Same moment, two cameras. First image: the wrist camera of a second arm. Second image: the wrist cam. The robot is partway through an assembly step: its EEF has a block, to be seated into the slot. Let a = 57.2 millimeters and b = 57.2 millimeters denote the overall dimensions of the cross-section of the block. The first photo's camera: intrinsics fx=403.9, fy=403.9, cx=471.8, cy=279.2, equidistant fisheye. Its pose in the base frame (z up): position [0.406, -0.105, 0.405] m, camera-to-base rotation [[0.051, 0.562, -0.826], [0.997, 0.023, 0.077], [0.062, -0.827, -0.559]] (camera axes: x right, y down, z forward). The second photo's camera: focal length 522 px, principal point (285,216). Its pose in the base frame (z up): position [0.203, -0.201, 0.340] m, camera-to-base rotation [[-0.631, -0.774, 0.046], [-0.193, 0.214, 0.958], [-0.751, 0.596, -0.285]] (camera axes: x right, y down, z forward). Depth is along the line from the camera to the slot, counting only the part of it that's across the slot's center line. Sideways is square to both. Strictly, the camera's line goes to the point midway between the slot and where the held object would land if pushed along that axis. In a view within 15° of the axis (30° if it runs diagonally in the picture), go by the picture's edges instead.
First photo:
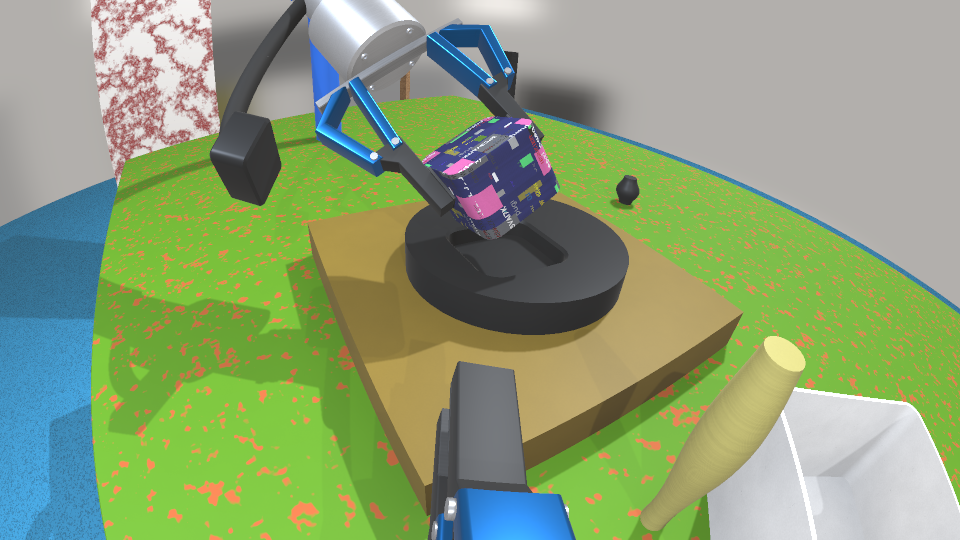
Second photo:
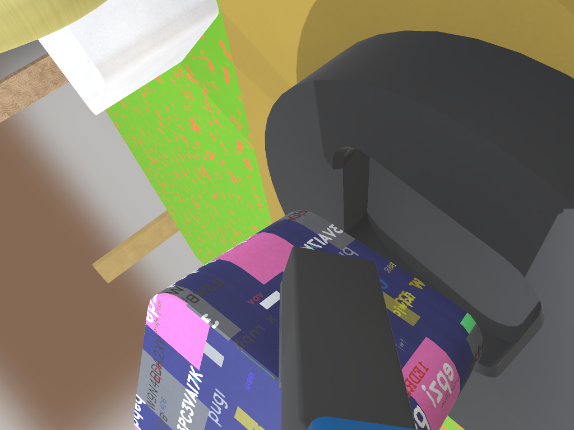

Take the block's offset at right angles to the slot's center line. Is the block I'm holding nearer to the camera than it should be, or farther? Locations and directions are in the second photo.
It's nearer than it should be.

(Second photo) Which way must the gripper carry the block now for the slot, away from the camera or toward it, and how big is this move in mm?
Away from the camera, 3.6 mm.

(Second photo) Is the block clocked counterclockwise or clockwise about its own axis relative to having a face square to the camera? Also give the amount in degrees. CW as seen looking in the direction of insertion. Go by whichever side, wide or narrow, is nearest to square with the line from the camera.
12° counterclockwise

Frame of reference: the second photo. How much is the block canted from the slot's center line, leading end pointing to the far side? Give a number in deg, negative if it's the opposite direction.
30

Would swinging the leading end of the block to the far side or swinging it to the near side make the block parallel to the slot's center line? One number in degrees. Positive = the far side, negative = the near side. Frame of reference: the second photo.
-30
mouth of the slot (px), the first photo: (506,243)
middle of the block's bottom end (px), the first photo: (505,202)
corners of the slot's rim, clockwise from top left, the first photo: (442,231), (518,217), (573,257), (490,279)
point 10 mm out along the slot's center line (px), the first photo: (508,230)
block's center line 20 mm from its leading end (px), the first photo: (491,176)
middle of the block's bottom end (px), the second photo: (347,337)
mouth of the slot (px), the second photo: (416,268)
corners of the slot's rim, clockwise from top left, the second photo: (336,136), (551,299), (484,381), (340,251)
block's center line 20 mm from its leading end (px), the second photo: (305,381)
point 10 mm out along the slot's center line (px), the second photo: (392,291)
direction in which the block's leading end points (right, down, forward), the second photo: [0.59, -0.36, 0.72]
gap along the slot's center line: 0.0292 m
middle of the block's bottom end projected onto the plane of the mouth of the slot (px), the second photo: (422,267)
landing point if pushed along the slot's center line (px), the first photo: (500,243)
